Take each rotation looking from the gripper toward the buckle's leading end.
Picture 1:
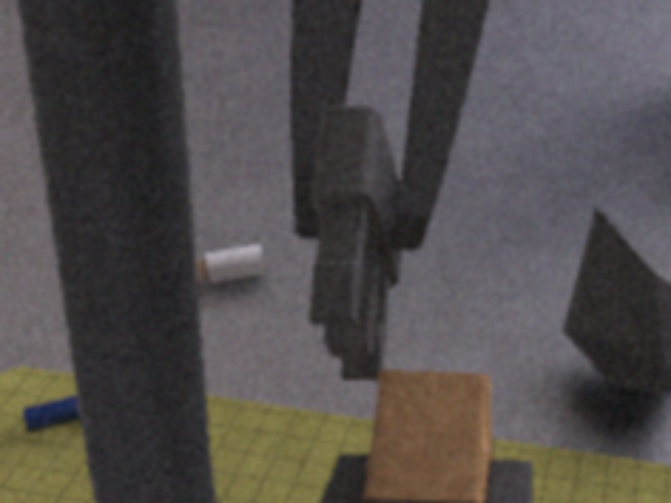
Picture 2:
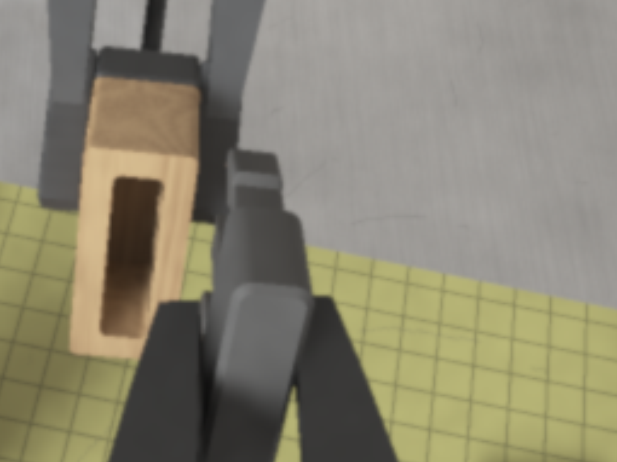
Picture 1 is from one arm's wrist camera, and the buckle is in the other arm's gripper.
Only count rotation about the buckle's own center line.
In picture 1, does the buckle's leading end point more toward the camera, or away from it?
Toward
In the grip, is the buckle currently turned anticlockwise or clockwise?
Clockwise
